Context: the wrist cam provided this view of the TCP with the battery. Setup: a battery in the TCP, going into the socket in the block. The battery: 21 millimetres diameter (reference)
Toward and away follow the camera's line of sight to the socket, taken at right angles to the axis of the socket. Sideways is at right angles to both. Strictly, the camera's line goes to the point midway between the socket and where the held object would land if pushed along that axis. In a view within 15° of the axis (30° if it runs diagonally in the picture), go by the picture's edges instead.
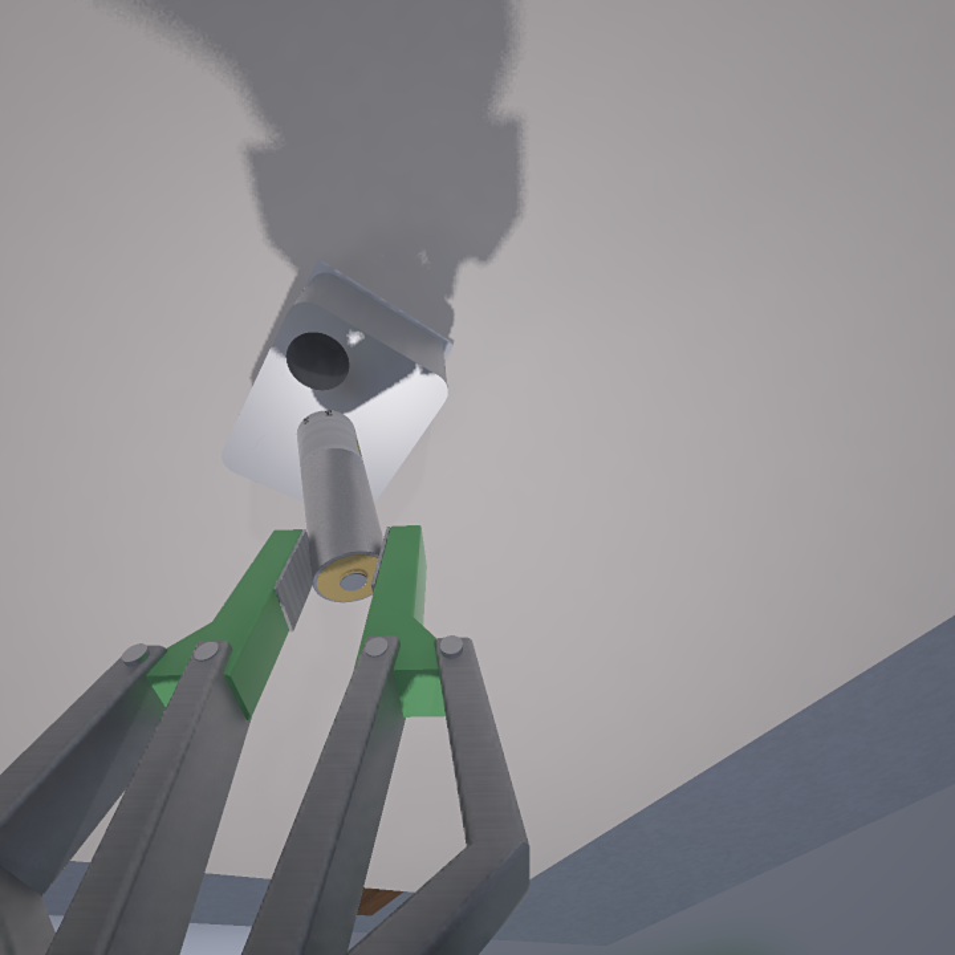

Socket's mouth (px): (318, 362)
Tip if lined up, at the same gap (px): (306, 387)

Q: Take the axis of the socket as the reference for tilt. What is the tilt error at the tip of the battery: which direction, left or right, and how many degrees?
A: Left, 14.8°

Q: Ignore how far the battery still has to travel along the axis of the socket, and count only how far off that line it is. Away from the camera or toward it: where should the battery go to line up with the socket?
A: Toward it

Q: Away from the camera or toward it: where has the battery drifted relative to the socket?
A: Away from it
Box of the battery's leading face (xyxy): [296, 409, 355, 456]
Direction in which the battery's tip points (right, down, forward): [-0.32, -0.63, 0.71]
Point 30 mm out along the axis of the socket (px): (303, 395)
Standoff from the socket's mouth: 0.023 m
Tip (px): (326, 433)

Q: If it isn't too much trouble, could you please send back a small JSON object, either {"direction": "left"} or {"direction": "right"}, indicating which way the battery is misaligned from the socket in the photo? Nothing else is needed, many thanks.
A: {"direction": "right"}

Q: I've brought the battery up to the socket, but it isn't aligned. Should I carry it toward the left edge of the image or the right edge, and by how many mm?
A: The left edge, 12 mm
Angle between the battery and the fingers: 21.6 degrees
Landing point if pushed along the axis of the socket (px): (335, 405)
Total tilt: 14.8 degrees
